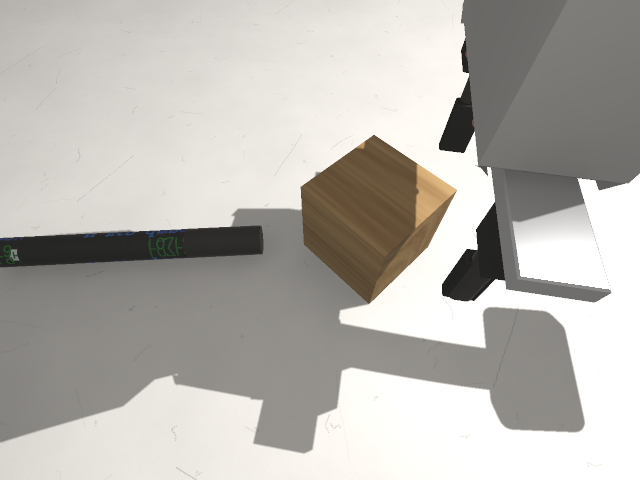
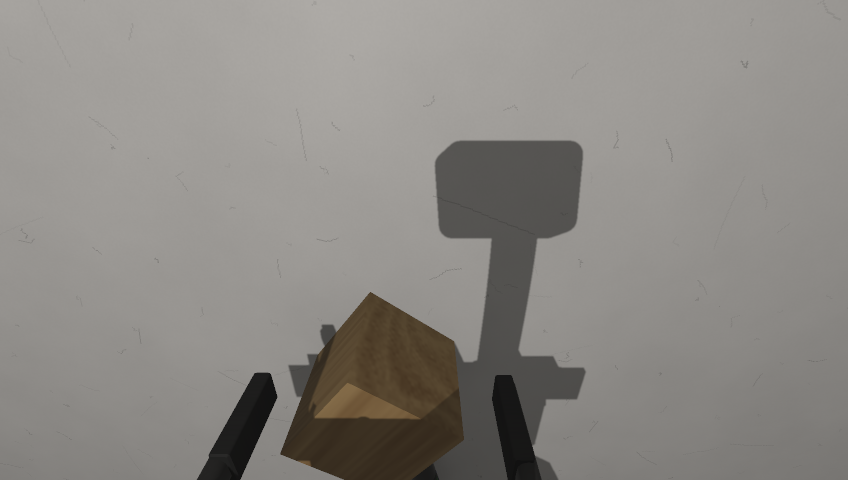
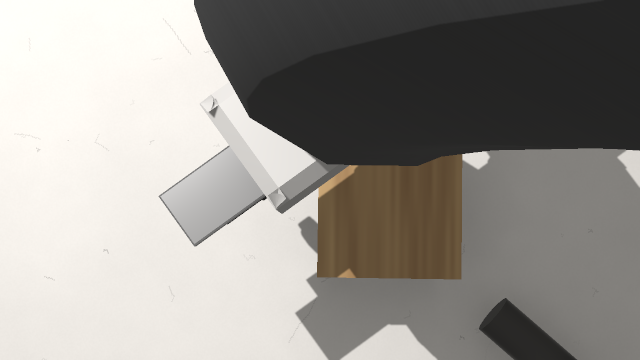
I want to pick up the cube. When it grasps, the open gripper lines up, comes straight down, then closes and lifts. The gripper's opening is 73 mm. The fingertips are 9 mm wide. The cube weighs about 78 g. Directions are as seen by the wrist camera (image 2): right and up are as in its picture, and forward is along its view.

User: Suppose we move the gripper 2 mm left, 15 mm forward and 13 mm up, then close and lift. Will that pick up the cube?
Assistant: No.
